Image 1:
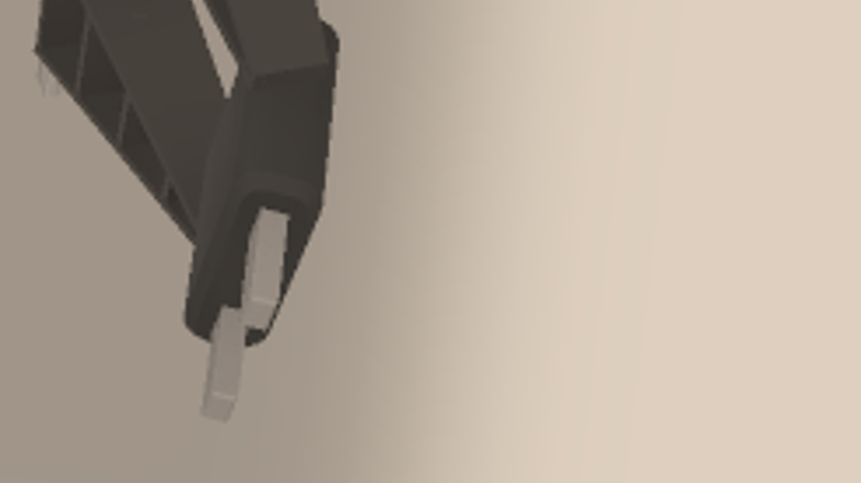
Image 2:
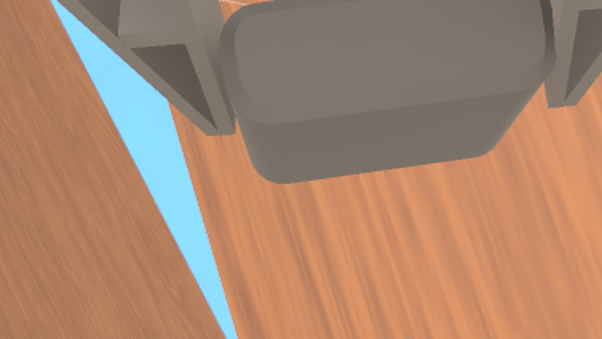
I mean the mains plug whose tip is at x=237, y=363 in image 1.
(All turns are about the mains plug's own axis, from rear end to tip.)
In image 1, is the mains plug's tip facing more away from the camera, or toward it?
toward
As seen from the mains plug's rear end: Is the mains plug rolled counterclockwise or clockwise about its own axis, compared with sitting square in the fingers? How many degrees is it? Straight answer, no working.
counterclockwise, 4°
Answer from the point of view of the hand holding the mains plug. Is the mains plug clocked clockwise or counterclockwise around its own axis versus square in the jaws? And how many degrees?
counterclockwise, 4°
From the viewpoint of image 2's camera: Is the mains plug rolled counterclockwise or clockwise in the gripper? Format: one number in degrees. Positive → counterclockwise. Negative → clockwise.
4
